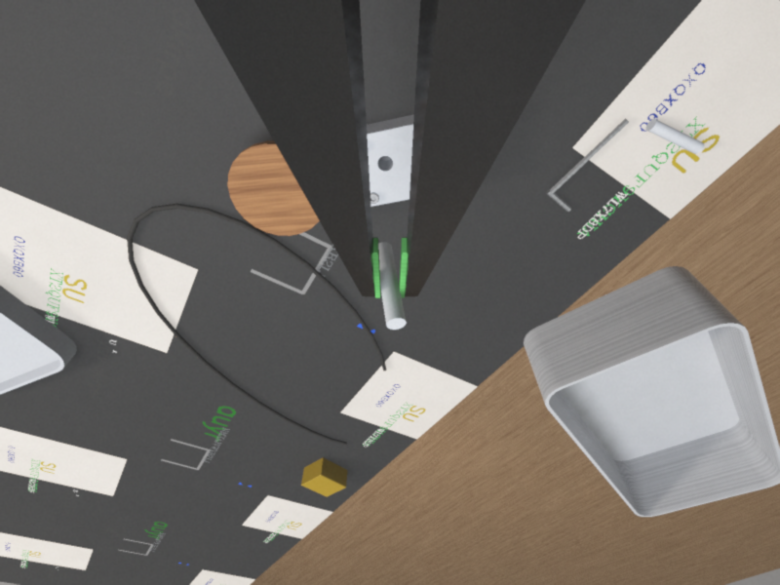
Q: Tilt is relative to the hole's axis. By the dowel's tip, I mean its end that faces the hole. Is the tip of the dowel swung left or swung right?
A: It's swung left.
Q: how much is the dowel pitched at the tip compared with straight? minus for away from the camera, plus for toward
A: +13°
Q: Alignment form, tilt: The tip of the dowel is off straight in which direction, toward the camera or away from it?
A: The tip is off straight by 13° toward the camera.
